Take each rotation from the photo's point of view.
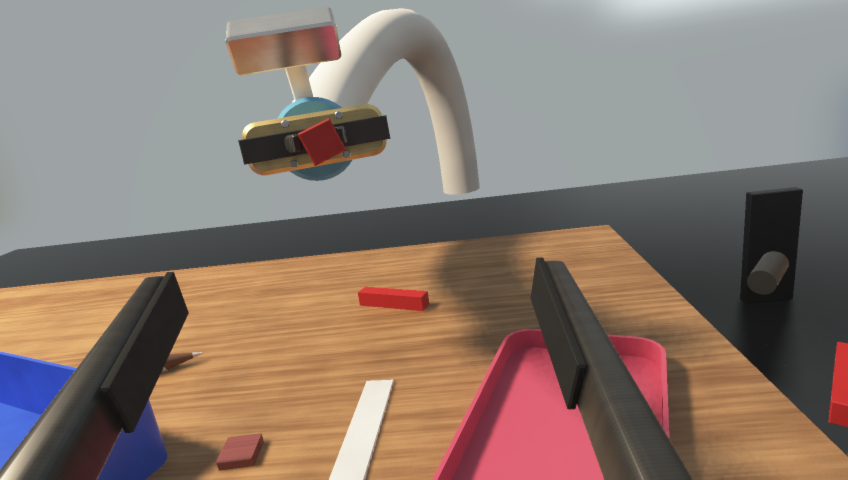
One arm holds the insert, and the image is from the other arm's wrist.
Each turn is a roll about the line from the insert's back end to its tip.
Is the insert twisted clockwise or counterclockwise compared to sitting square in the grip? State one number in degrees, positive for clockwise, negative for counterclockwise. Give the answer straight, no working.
-17
